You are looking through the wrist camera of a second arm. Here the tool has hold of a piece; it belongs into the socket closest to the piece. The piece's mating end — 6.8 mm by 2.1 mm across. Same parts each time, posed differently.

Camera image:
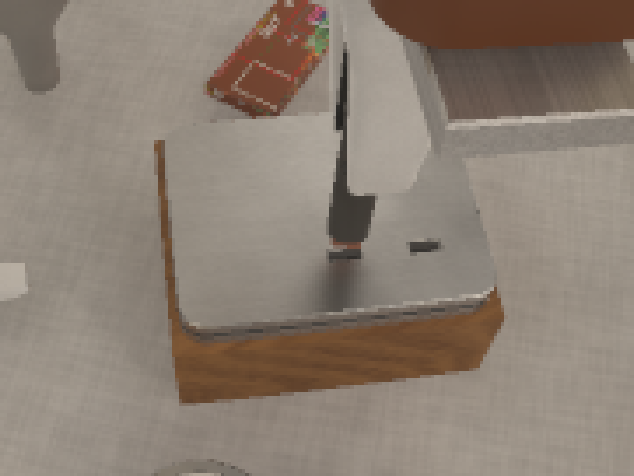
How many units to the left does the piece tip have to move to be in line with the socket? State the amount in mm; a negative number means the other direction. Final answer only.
0
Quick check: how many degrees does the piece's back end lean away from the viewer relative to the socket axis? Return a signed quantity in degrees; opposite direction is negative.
0
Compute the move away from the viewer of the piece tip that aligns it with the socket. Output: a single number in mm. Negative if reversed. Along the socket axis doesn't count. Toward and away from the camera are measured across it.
-1

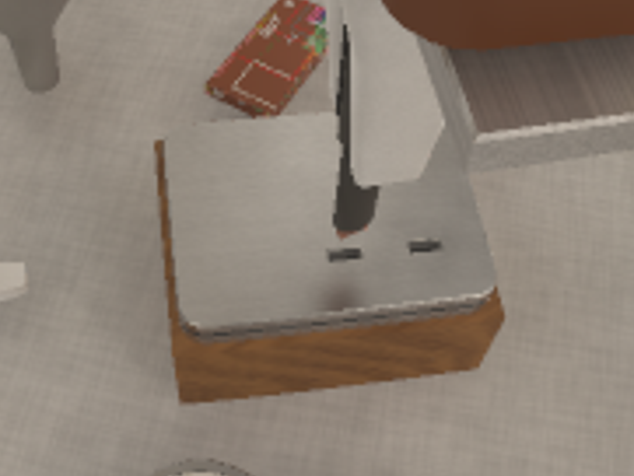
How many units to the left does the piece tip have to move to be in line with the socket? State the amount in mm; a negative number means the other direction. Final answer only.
+1
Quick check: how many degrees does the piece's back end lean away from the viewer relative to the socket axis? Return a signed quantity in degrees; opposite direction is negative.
-3
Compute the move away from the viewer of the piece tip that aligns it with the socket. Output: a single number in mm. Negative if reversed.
+2

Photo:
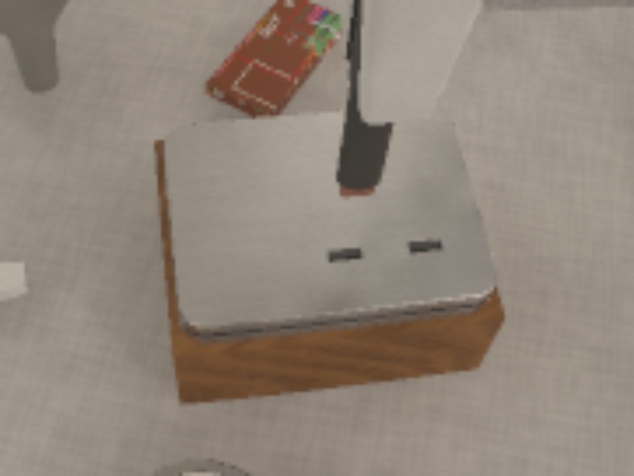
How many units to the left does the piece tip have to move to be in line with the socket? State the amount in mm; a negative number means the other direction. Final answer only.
0
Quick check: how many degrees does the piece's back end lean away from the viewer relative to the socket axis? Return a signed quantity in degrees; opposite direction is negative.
0
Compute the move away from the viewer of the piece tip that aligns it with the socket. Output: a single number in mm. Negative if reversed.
0

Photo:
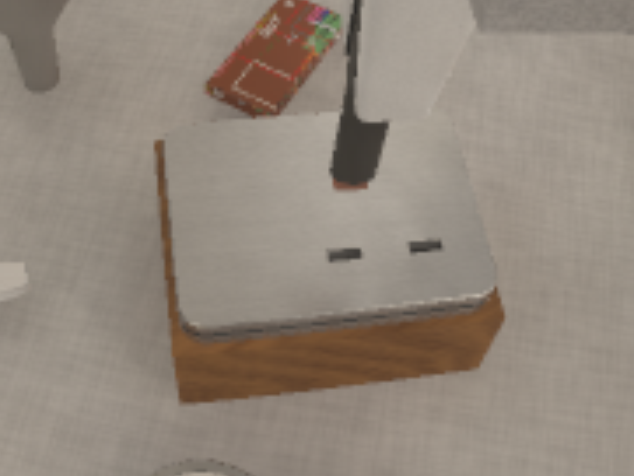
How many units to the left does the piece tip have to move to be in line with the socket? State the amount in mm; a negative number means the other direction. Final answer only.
-2
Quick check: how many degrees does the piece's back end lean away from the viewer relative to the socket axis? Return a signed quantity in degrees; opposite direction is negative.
-1
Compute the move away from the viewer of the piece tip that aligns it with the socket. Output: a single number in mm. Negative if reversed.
+1

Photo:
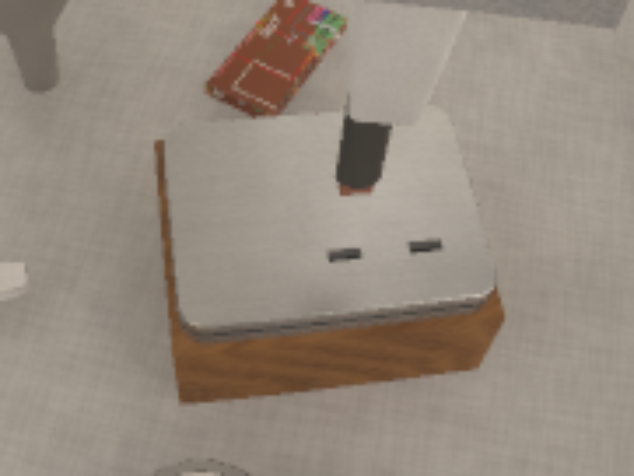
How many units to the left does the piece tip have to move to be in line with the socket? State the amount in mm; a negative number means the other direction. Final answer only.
0
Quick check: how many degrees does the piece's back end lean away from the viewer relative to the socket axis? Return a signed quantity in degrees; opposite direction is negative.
0
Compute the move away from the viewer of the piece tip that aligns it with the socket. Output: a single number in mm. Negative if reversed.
0

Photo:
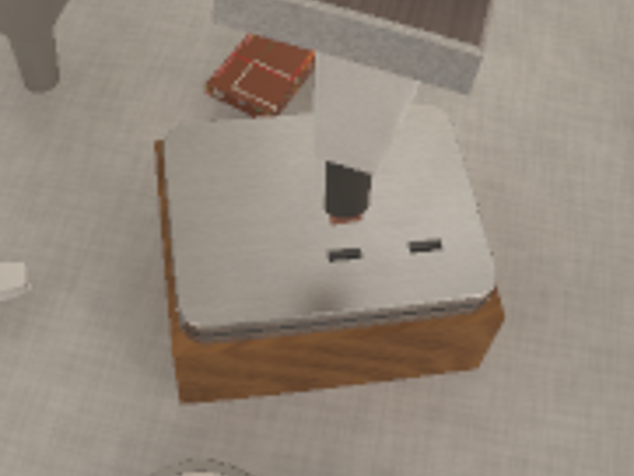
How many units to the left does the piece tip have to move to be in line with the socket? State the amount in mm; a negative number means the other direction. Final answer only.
-1
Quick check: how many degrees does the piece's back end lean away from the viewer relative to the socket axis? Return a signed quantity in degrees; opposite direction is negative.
-1
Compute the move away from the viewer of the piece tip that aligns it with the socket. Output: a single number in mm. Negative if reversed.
+1

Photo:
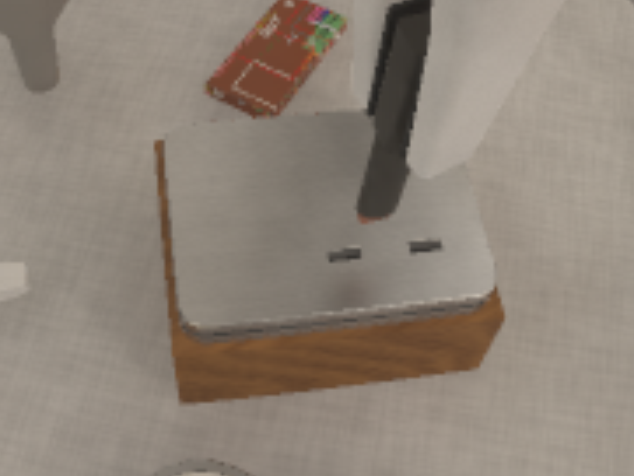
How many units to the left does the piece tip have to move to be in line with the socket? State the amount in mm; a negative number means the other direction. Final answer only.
+5
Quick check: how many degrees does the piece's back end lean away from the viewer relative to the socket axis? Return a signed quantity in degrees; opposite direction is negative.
-4
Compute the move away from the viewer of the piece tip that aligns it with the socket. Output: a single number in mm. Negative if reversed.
-2

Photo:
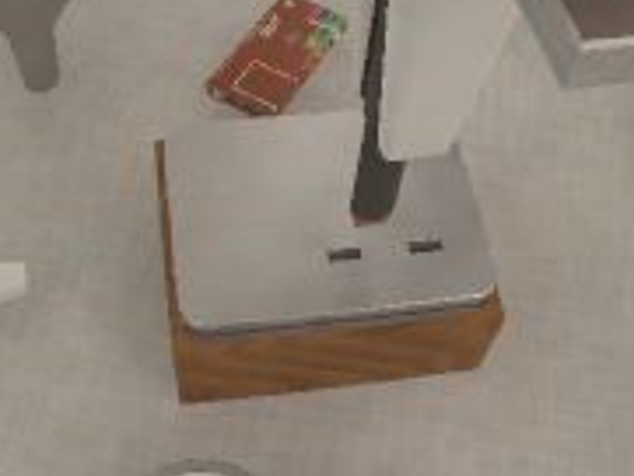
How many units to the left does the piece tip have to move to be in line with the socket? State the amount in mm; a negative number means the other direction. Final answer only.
+4
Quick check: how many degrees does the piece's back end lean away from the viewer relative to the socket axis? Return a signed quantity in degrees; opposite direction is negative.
0
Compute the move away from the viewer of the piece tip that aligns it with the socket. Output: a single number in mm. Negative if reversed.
+3
